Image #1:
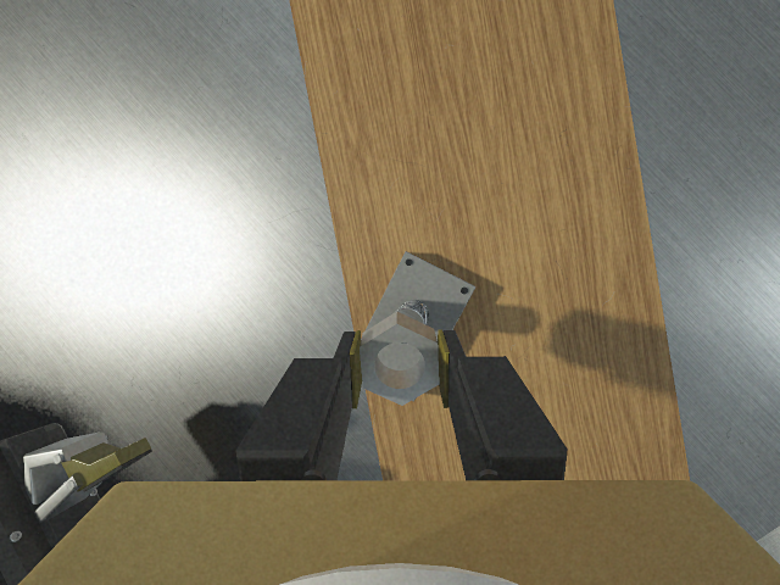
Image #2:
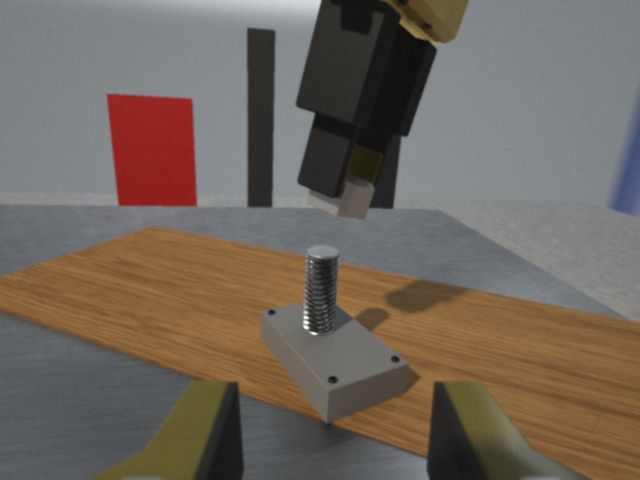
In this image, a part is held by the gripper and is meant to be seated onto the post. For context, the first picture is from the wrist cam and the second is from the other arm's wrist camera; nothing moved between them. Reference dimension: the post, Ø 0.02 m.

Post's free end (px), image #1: [406, 326]
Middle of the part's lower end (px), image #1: [399, 349]
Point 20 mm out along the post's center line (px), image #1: [402, 332]
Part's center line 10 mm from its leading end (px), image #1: [399, 358]
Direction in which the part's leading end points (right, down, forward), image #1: [0.02, -0.25, 0.97]
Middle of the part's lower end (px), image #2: [335, 207]
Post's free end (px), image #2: [322, 250]
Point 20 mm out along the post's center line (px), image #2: [324, 217]
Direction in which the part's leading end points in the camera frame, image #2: [-0.27, 0.91, 0.31]
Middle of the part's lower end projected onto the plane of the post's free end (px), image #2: [331, 253]
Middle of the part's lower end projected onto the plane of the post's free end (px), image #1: [405, 338]
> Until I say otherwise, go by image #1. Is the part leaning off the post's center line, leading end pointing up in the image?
Yes
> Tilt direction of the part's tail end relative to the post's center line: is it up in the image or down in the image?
Down
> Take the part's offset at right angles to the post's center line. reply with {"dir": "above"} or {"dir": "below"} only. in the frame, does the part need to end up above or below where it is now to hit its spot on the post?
{"dir": "above"}
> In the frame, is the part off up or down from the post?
down
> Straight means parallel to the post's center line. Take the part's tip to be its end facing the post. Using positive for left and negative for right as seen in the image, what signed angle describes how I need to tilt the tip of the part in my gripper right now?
-7°
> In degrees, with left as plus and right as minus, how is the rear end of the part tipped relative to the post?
-7°
